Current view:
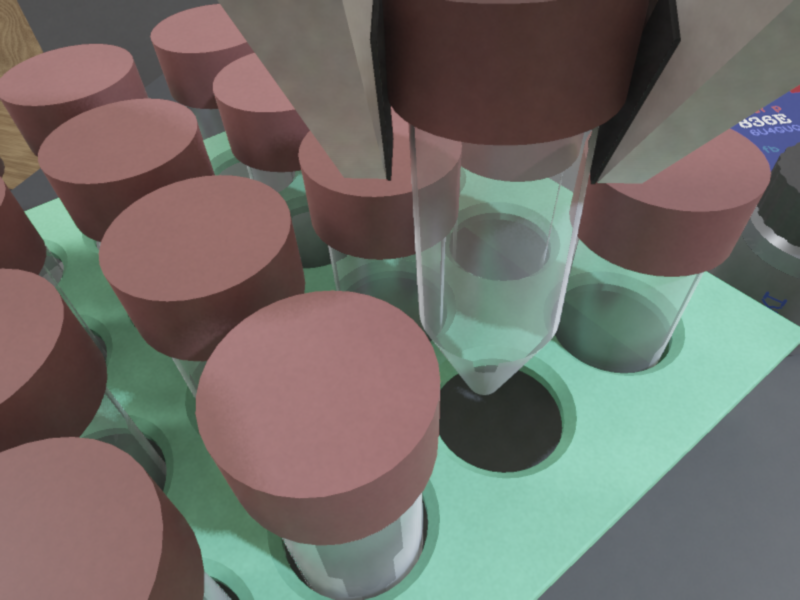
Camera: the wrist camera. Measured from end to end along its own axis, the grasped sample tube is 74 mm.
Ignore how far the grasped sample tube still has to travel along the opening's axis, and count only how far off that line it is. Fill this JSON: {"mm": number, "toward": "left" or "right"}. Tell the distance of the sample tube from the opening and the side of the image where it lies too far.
{"mm": 4, "toward": "left"}
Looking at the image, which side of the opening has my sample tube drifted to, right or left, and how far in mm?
Left, 4 mm
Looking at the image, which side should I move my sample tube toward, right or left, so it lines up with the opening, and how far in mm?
Right, 4 mm
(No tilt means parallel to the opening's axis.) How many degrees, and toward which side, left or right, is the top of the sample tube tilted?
2 degrees, left
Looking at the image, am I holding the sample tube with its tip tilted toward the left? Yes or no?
No
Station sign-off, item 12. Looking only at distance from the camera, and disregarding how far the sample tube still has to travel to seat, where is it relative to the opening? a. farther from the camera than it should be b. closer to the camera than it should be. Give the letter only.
a
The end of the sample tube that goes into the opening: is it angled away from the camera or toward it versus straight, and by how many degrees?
Toward the camera, 2°
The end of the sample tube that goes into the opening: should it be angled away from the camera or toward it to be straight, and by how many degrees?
Away from the camera, 2°
